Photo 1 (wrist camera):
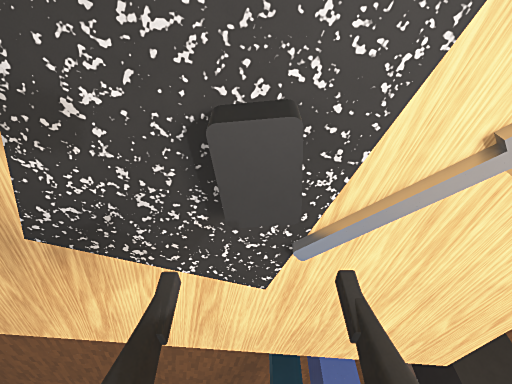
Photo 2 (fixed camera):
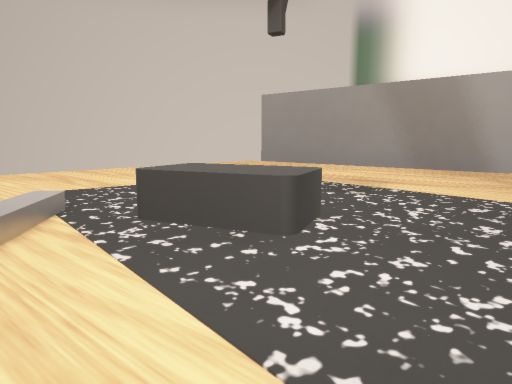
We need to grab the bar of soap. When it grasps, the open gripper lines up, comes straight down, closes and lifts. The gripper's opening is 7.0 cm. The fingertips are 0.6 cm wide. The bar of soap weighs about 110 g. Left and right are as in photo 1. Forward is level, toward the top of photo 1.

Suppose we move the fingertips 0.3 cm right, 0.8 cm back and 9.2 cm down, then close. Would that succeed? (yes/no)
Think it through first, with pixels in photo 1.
Open fingertips: (212, 172) and (308, 171)
Their height above the table: 1.5 cm
Way in: clear.
The fingers overlap it by 1.2 cm from their tips.
Width at the pads: 5.8 cm
Once gripped, the pads press on it about 5° from head-on.
Weight: about 110 g
Center of mass: (259, 170), 0.1 cm horizontally from the middle of where it's gripped
The pads can hold that.
Answer: yes
